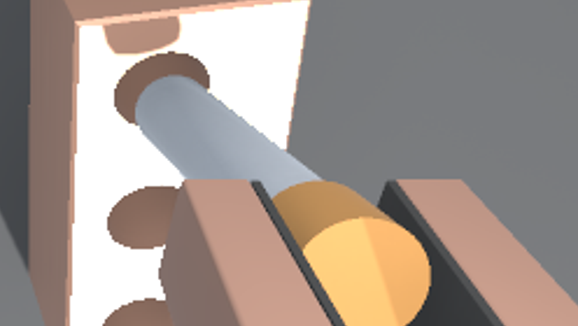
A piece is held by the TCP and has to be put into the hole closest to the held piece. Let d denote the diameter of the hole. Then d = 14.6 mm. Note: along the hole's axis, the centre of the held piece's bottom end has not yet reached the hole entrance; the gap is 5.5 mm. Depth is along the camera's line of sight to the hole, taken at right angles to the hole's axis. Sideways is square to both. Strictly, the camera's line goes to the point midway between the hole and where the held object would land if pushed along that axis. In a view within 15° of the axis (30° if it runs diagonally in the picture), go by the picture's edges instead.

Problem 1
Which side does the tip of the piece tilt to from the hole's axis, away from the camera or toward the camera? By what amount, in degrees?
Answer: 20° away
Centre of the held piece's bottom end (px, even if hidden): (171, 109)
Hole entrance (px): (161, 90)
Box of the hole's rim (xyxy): [113, 51, 210, 128]
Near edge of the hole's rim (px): (143, 58)
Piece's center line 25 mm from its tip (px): (233, 166)
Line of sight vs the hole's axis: 42°
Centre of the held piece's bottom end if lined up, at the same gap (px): (174, 113)
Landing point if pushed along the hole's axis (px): (158, 87)
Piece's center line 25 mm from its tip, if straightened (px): (236, 229)
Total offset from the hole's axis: 0.9 mm
